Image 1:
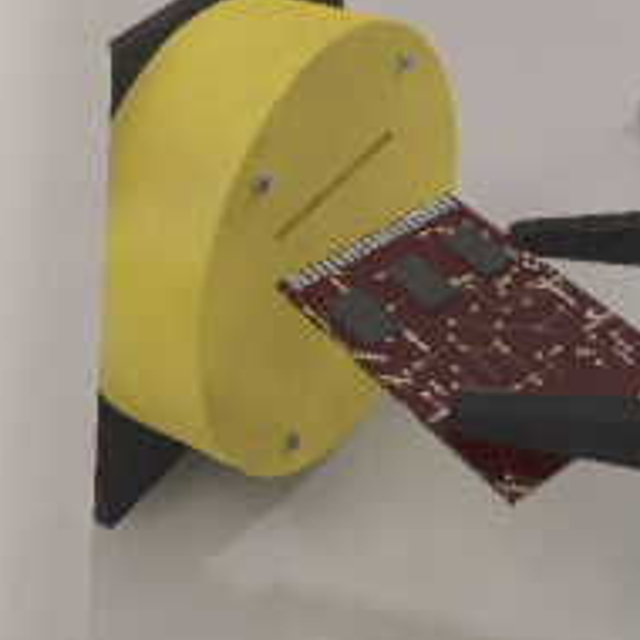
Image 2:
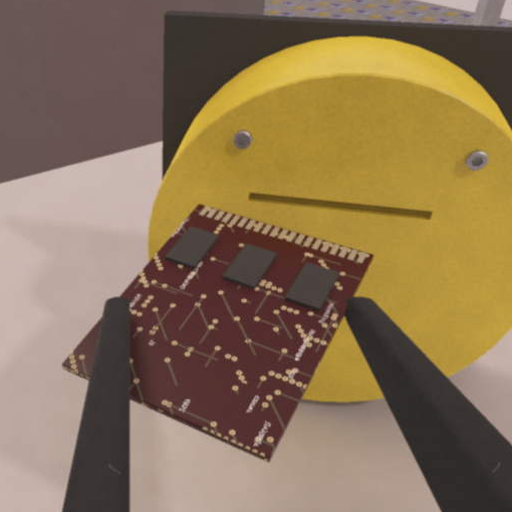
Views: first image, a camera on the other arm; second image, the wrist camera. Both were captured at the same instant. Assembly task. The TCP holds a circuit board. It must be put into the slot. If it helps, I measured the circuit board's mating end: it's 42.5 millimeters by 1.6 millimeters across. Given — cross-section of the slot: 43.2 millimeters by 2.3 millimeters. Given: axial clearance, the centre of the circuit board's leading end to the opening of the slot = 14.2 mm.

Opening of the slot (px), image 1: (336, 183)
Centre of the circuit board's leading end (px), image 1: (364, 238)
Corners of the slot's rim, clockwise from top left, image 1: (274, 235), (391, 129), (391, 138), (275, 245)
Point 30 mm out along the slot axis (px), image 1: (472, 224)
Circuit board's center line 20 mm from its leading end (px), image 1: (440, 299)
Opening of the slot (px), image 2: (337, 205)
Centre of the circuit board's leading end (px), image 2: (281, 229)
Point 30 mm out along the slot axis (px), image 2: (337, 272)
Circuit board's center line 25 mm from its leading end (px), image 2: (235, 297)
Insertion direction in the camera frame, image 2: [0.24, -0.60, 0.76]
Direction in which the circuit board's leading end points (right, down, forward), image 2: [0.51, -0.64, 0.57]
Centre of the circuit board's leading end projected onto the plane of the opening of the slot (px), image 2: (285, 201)
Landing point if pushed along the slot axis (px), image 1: (302, 217)
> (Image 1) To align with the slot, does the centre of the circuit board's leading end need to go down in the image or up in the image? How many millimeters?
8.4 mm up
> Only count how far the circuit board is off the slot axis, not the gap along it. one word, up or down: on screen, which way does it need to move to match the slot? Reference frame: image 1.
up
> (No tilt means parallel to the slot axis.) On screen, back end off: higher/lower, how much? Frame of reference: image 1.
Lower, 18°
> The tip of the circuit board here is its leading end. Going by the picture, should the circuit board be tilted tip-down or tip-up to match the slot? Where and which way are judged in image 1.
tip-down
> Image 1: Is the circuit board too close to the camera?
Yes.
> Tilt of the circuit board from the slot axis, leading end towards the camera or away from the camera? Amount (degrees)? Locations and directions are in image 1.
8 degrees away
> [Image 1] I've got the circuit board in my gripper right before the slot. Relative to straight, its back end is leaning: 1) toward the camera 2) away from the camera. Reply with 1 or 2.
1
